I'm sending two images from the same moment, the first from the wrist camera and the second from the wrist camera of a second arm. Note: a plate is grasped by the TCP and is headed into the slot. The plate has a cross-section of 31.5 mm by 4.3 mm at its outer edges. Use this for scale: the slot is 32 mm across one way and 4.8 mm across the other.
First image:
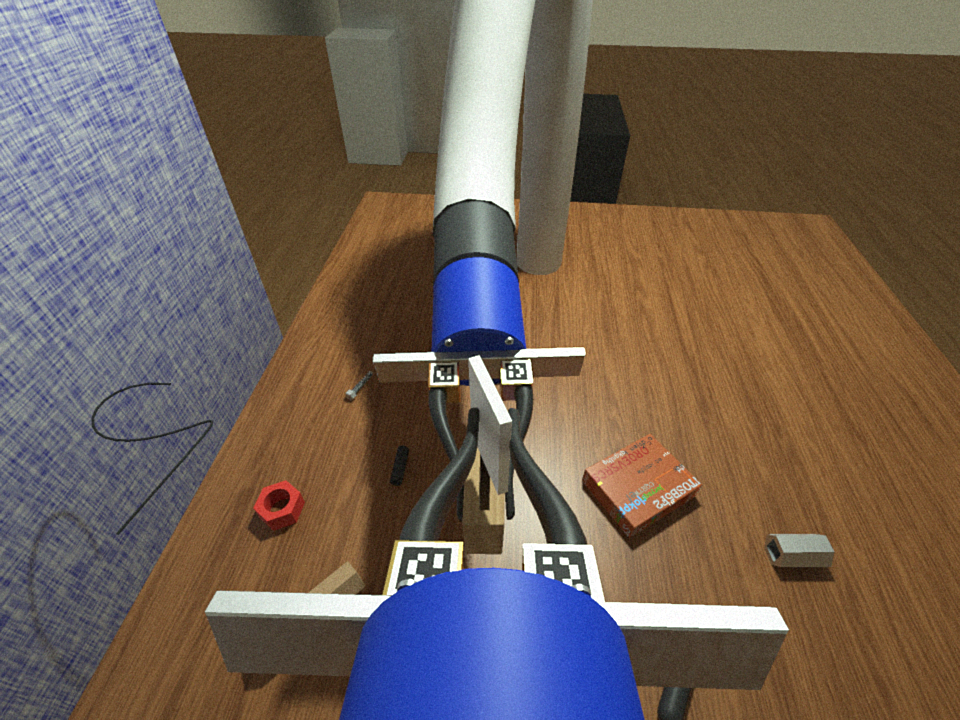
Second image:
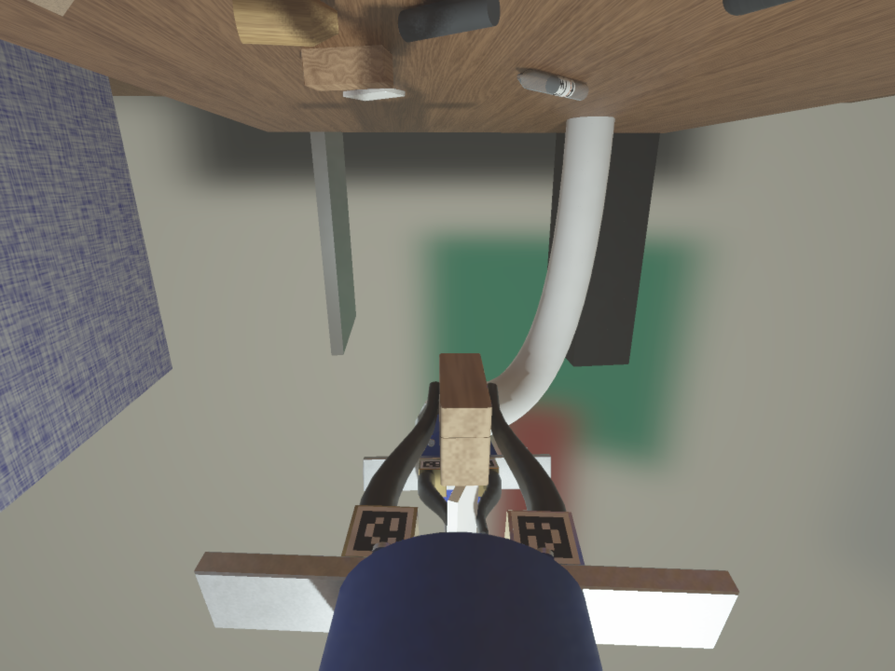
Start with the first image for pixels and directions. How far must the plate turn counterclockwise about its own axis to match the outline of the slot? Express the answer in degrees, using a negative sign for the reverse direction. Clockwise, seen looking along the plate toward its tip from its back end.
-22
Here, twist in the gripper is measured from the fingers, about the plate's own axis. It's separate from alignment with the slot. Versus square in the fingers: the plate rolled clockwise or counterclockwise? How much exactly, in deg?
Counterclockwise, 22°
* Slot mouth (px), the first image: [484, 476]
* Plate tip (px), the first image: [489, 461]
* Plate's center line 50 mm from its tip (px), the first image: [489, 390]
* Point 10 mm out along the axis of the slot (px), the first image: [484, 465]
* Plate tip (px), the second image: [465, 476]
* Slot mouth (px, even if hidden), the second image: [461, 449]
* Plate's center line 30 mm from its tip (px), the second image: [463, 529]
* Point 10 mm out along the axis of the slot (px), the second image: [460, 468]
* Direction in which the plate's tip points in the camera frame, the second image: [0.01, -0.92, -0.38]
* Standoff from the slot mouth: 15.1 mm
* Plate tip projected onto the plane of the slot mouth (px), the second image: [465, 448]
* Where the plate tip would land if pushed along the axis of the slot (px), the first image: [488, 478]
